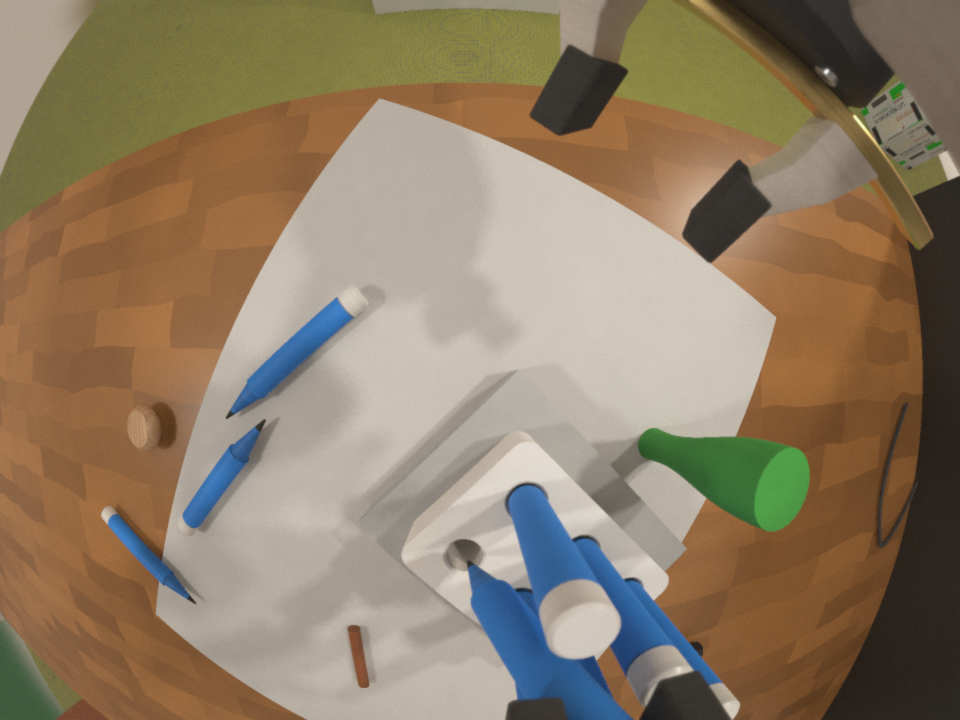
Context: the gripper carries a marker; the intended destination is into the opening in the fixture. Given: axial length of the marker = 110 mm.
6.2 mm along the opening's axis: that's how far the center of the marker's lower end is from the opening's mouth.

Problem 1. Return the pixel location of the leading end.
[468, 562]

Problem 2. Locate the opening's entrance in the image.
[464, 556]

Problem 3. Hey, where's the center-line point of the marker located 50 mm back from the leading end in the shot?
[516, 633]

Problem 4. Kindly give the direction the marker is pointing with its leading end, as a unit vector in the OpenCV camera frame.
[-0.28, 0.07, 0.96]

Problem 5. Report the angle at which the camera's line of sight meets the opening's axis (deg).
27°

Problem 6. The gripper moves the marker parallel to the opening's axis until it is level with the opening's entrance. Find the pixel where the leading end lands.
[468, 555]

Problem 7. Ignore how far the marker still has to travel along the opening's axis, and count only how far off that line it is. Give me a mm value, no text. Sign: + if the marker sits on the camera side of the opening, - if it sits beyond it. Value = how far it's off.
1

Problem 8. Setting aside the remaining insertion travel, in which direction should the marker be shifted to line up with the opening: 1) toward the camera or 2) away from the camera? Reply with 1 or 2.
2

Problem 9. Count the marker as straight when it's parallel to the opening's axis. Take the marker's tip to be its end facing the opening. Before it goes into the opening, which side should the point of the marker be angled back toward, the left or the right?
It should be angled back toward the right.

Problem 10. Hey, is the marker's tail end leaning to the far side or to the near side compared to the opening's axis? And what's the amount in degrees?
Near side, 3°
